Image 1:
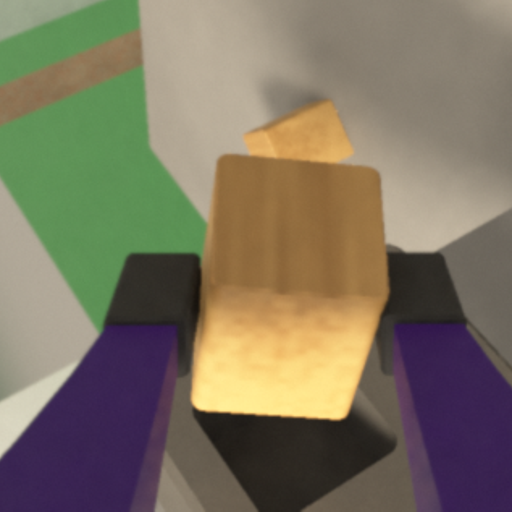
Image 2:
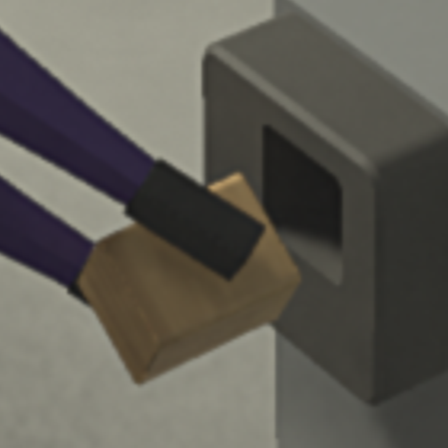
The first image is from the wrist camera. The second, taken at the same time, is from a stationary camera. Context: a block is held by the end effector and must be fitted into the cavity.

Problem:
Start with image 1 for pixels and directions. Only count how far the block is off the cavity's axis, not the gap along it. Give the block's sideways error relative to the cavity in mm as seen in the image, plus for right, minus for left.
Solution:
-3.3 mm
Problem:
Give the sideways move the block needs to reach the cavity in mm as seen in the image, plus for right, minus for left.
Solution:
+3.3 mm
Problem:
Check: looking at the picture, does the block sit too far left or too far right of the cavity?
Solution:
Too far left
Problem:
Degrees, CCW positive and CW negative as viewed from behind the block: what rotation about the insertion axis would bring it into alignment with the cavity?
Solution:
33.5°
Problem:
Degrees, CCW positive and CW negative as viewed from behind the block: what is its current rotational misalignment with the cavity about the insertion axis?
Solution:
-33.5°
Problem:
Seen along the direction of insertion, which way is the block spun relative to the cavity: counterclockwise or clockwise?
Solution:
It's spun clockwise.
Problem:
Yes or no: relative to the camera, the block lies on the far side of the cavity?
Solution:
Yes
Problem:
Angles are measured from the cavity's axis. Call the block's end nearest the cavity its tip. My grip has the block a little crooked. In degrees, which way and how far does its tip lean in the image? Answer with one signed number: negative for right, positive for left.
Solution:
7.9°
